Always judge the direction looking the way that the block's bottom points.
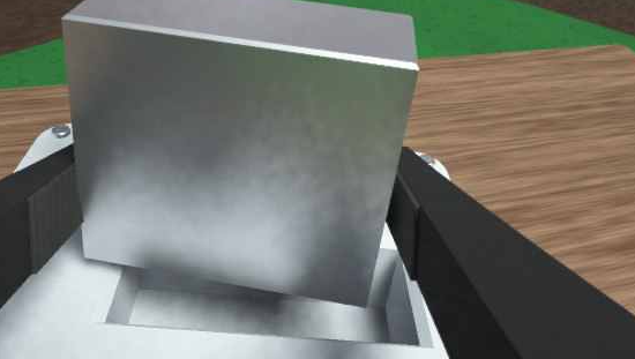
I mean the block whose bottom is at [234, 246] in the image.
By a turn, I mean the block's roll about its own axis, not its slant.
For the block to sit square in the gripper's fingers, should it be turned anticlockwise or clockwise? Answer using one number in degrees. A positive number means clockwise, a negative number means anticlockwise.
-7
